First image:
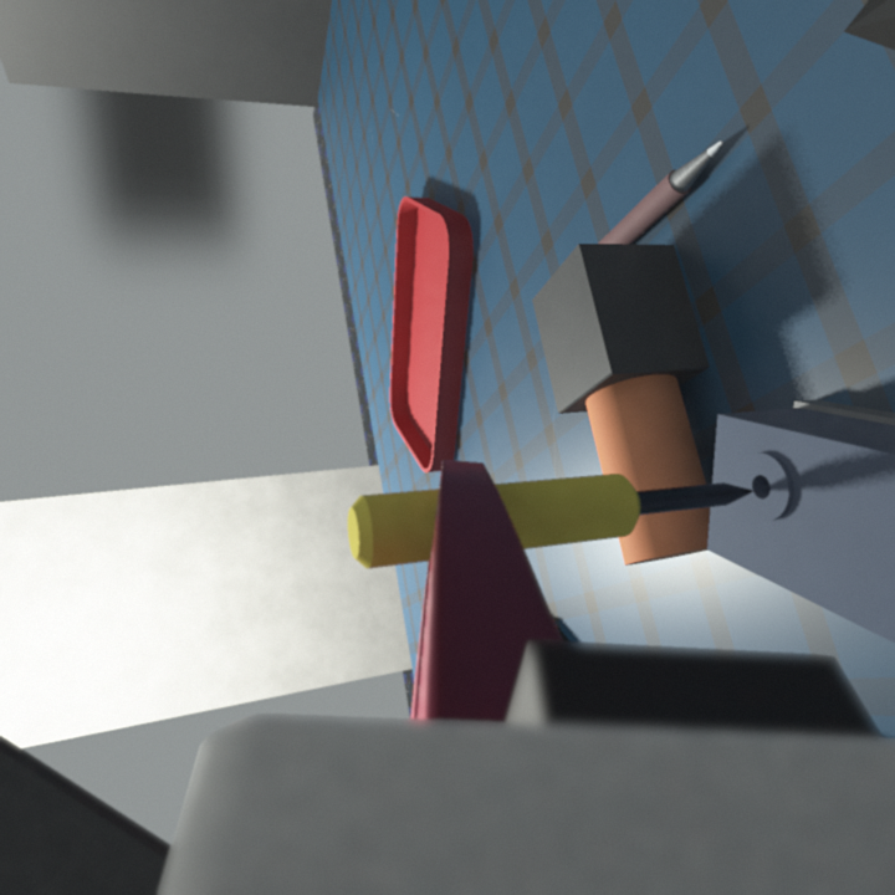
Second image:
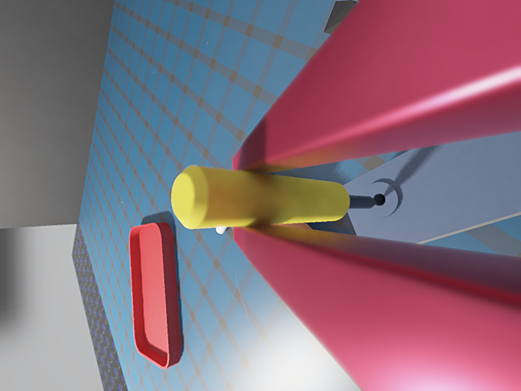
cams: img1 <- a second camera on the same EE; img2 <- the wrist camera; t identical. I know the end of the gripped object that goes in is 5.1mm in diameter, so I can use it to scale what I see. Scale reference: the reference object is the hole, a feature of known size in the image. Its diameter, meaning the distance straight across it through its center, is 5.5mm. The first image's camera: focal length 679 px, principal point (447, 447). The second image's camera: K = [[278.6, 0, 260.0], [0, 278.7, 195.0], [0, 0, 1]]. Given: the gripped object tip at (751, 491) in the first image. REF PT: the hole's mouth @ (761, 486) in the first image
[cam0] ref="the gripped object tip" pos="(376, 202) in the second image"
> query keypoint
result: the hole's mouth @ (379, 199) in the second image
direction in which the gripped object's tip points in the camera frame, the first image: [0.94, -0.06, 0.34]
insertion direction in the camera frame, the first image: [0.94, -0.09, 0.33]
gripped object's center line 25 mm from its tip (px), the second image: (347, 201)
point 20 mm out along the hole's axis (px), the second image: (357, 200)
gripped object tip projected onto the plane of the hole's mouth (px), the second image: (378, 202)
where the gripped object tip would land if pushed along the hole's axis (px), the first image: (757, 490)
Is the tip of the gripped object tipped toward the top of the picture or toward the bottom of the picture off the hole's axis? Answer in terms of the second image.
down
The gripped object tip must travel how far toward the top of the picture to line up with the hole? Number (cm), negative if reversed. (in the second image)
0.13
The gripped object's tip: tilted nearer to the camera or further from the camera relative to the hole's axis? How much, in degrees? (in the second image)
0.1° nearer
